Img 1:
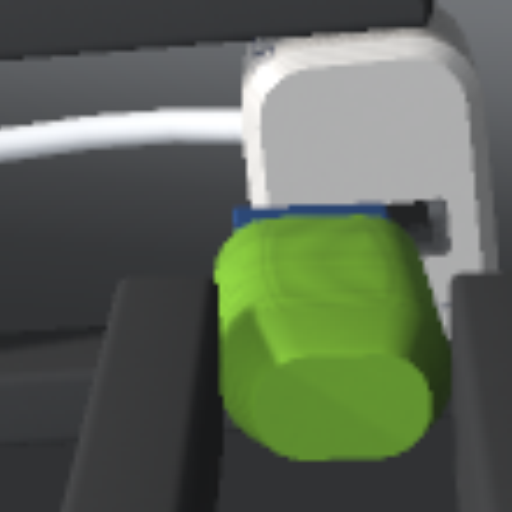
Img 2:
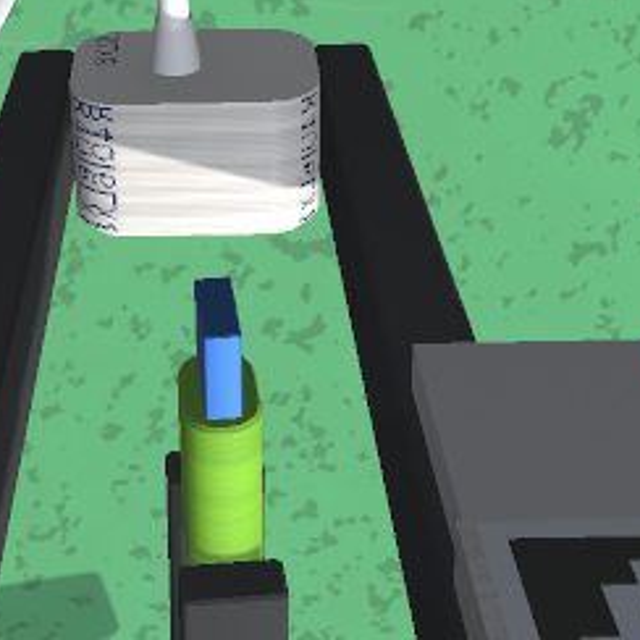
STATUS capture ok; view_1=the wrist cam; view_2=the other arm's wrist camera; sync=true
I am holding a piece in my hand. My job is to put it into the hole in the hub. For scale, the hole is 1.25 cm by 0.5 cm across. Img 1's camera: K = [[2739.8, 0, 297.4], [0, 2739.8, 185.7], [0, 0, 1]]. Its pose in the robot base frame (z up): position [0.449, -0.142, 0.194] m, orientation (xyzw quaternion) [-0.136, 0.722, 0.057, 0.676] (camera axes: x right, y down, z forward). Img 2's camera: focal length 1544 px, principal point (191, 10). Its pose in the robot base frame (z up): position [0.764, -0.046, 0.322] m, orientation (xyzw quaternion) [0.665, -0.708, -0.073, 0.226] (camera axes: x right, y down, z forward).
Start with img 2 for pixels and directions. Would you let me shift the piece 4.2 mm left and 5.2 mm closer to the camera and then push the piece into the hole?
Not yet. That move goes the wrong way. Swing the piece's rear end 2° closer to the camera, pivoting on its tip. Twist it 5° counterclockwise, as seen from its rear end. Shift the piece 4.2 mm left and 5.2 mm farther from the camera. Then push it straight in.

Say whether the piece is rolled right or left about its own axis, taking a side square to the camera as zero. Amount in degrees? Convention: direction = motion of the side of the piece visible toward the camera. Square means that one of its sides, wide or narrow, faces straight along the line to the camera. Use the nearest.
5° right
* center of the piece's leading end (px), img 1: (310, 231)
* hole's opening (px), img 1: (375, 234)
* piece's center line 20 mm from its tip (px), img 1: (324, 308)
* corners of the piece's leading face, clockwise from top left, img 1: (233, 206), (385, 201), (386, 256), (234, 261)
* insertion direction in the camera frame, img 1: [-0.01, -0.27, 0.96]
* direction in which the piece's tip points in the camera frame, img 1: [-0.05, -0.26, 0.96]
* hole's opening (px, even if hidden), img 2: (179, 197)
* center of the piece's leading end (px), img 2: (217, 305)
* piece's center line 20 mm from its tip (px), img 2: (220, 440)
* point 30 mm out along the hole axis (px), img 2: (185, 407)
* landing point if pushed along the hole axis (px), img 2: (215, 219)
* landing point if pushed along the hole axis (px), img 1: (307, 191)

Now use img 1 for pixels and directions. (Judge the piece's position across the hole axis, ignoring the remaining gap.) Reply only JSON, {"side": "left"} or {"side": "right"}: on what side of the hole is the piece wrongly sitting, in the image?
{"side": "left"}

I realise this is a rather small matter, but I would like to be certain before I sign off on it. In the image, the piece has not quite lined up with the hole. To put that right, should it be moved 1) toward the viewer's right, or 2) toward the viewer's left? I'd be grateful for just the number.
1

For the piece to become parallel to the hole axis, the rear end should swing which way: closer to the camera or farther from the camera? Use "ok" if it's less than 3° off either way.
ok
